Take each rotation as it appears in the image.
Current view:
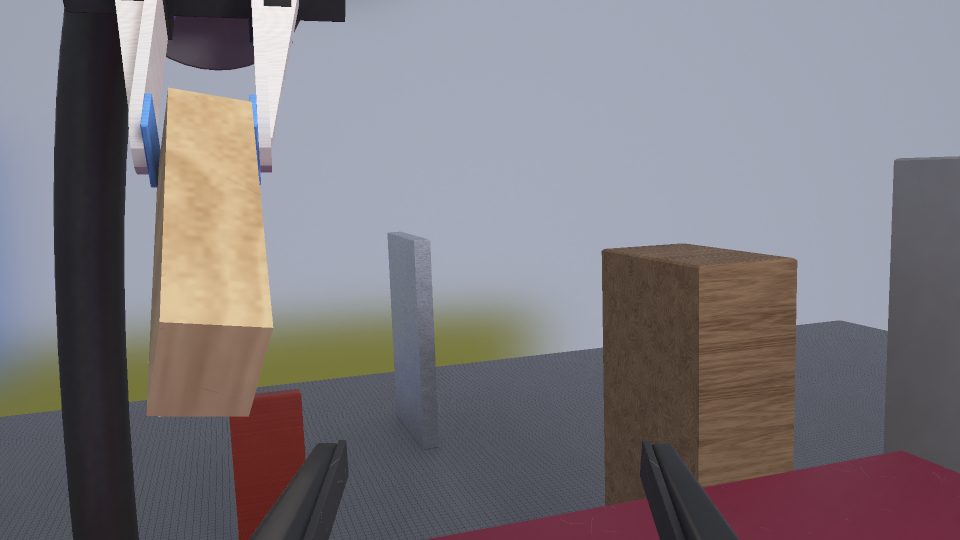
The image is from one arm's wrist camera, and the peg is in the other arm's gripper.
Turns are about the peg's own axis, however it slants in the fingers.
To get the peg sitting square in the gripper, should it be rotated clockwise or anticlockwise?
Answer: anticlockwise
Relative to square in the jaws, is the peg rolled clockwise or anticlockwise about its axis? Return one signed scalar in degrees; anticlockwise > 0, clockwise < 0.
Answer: -12.2
